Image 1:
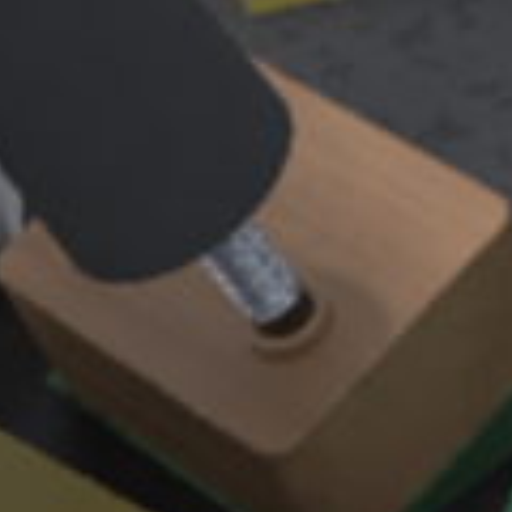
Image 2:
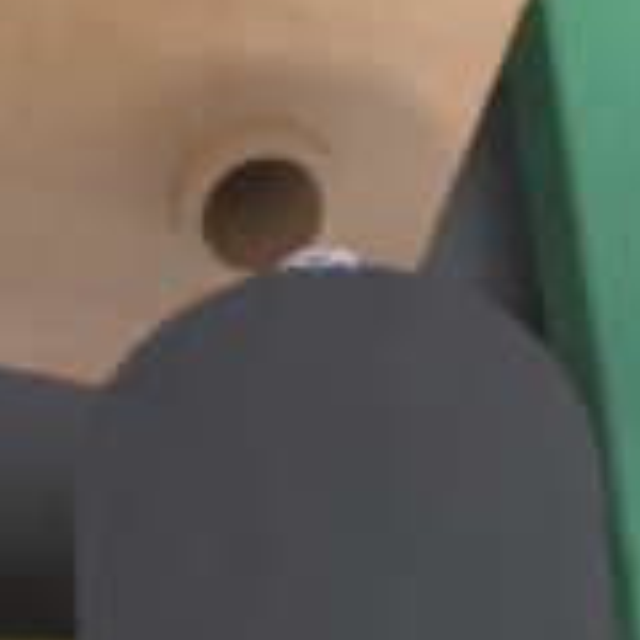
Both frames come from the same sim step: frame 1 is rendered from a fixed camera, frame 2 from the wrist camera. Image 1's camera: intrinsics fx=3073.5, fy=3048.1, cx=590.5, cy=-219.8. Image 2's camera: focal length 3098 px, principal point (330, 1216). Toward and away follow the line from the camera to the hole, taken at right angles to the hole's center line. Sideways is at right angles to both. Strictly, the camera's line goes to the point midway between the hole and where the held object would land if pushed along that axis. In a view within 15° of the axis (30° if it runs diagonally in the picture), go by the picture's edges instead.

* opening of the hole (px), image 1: (283, 312)
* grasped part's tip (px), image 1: (273, 297)
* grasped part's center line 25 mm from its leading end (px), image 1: (170, 170)
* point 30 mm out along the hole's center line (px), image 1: (204, 165)
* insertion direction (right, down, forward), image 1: [0.26, 0.71, 0.65]
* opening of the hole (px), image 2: (262, 216)
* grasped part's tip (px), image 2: (323, 299)
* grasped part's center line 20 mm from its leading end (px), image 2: (334, 470)
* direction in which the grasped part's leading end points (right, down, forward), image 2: [-0.04, -0.73, 0.68]
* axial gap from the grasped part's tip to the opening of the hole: 7.0 mm
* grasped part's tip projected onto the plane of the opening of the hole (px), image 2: (297, 245)
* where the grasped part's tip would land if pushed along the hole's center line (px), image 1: (291, 330)
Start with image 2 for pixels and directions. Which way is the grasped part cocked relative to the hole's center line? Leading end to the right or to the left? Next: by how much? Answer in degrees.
11° right
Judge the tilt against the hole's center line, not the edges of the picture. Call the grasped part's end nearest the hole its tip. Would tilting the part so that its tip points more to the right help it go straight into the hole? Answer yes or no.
no
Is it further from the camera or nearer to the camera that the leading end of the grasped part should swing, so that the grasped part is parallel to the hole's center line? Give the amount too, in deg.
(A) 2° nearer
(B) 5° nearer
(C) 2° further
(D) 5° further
B
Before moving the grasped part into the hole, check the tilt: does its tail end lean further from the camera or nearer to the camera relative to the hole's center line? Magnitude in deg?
5° nearer
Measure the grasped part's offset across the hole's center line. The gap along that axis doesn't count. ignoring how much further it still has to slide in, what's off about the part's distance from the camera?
it's too far
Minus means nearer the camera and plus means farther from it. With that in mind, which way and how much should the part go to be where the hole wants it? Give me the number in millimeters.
-3.2 mm
